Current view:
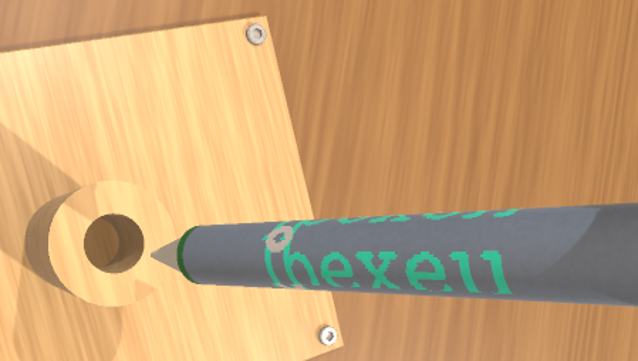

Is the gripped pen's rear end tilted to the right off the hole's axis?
Yes
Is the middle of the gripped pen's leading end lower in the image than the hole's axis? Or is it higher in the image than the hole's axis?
Lower
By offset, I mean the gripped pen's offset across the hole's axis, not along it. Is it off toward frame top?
No
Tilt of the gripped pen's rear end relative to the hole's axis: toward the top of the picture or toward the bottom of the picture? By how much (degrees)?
1 deg up
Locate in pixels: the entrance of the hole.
(114, 243)
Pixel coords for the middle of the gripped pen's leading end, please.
(152, 255)
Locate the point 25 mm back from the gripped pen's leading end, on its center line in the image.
(232, 254)
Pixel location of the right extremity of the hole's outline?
(144, 243)
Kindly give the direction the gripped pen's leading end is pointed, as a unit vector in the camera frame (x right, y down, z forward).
[-0.69, 0.01, 0.72]
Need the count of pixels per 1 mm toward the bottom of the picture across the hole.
4.8
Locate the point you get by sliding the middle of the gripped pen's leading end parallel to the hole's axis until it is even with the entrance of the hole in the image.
(138, 253)
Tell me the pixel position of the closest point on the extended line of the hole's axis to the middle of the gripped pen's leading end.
(127, 243)
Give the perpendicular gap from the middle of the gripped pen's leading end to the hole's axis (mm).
5.3
